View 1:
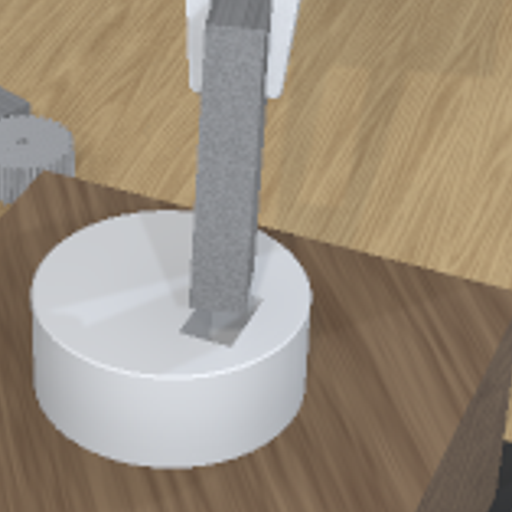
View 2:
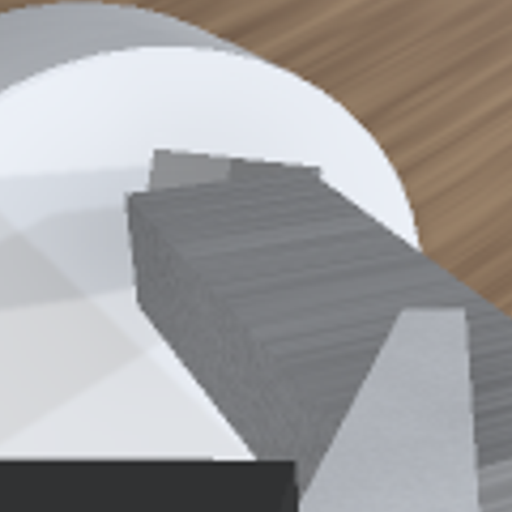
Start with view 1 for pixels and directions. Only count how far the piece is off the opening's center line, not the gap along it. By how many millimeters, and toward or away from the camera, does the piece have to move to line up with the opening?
5 mm toward the camera.
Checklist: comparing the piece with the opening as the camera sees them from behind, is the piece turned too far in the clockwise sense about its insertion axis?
No
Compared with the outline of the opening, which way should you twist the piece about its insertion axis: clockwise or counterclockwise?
Twist it clockwise.
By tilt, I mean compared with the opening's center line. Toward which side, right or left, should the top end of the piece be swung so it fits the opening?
left
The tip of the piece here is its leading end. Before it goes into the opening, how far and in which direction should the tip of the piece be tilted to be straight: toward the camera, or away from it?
5.2° away from the camera
